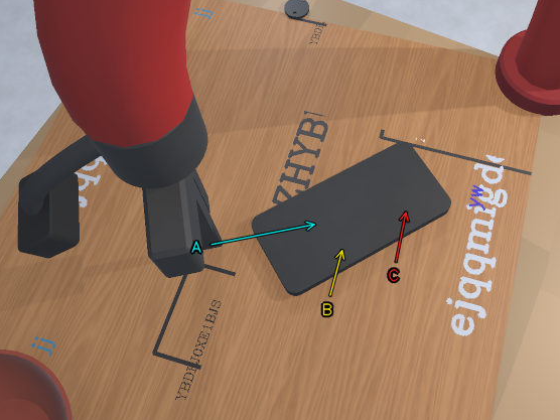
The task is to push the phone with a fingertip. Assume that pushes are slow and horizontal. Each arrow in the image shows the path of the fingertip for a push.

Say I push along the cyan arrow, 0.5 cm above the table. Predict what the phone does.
It slides along with almost no turn.

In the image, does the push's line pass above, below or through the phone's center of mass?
Through it

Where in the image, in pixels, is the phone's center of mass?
[351, 215]

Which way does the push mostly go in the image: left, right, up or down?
right
